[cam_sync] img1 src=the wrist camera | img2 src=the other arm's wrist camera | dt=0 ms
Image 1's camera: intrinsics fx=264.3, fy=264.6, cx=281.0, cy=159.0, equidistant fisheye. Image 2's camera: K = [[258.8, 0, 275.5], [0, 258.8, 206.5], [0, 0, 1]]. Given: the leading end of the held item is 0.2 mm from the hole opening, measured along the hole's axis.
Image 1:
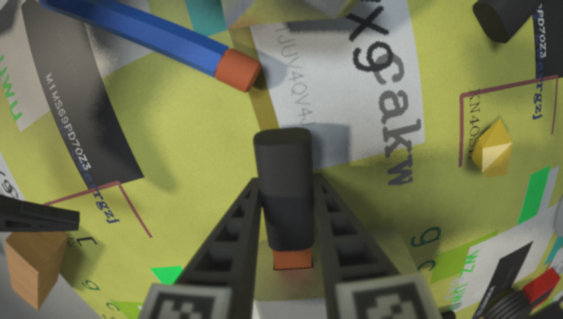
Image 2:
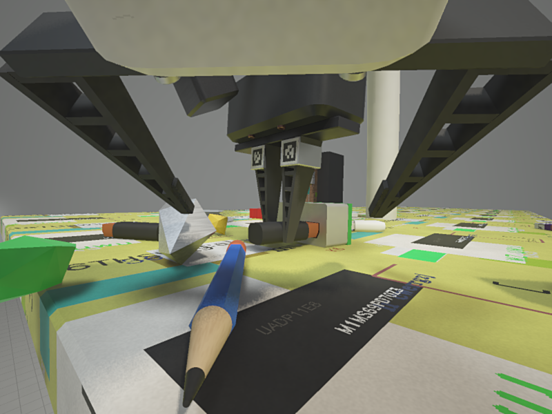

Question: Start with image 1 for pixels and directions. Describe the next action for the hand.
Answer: It's lined up and straight, so slide it straight in.
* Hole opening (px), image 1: (293,258)
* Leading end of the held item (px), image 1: (292,258)
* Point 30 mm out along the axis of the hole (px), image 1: (287,198)
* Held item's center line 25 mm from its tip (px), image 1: (288,210)
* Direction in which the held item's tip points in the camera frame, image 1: [0.08, 0.90, 0.43]
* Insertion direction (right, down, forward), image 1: [0.09, 0.90, 0.43]
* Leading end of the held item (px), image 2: (311,229)
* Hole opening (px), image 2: (311,229)
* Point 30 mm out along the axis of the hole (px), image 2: (281,232)
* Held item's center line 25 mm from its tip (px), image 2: (287,231)
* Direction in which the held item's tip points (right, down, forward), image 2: [0.79, 0.00, 0.61]
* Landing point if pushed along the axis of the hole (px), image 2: (311,229)
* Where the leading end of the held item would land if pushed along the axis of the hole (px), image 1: (293,259)
